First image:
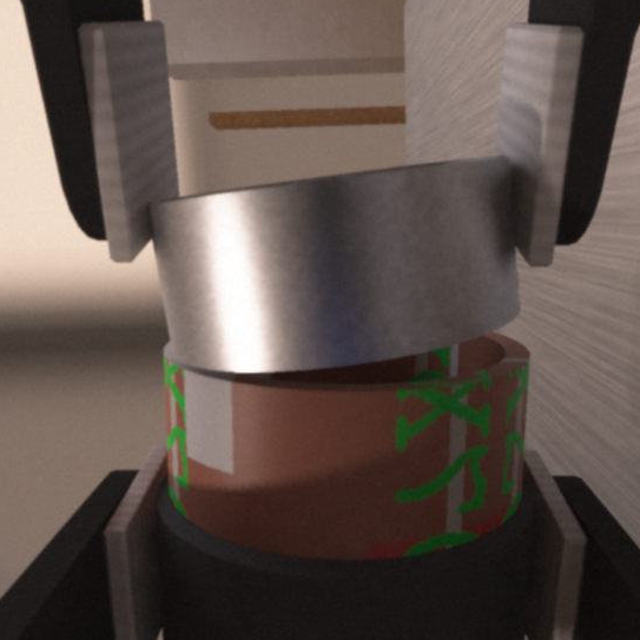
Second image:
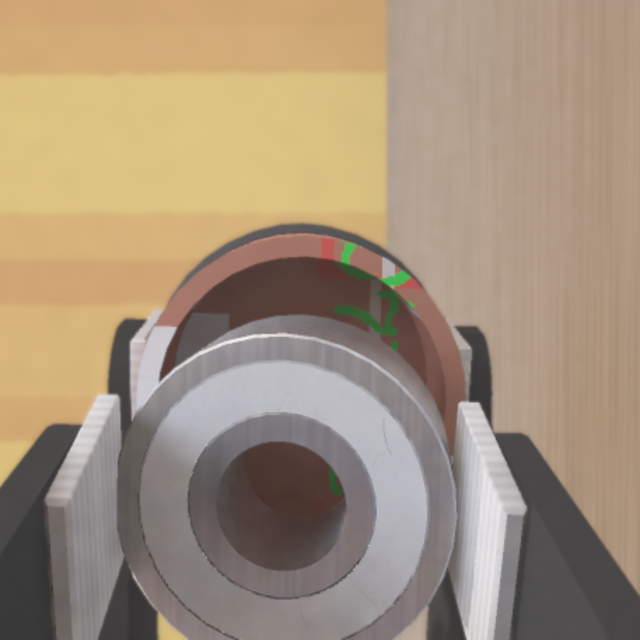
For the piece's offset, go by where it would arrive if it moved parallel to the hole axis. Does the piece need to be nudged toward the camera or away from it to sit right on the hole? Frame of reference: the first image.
Away from it
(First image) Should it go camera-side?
No.
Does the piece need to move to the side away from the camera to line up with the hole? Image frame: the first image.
Yes
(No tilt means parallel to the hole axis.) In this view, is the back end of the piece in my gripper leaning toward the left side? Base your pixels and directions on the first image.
Yes
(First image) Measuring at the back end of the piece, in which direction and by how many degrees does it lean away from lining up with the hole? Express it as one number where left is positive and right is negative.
+8°
